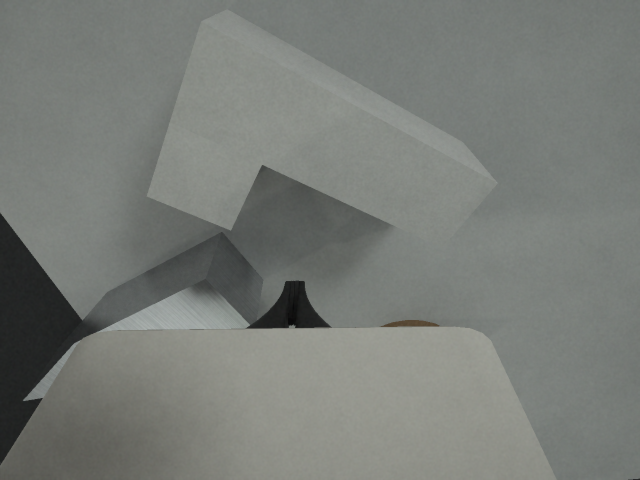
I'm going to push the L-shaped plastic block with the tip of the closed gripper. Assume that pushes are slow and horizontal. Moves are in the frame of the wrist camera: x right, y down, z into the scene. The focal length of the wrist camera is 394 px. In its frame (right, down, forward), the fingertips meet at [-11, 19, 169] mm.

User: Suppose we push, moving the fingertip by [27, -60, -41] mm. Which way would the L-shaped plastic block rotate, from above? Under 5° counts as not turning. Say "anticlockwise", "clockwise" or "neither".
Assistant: anticlockwise
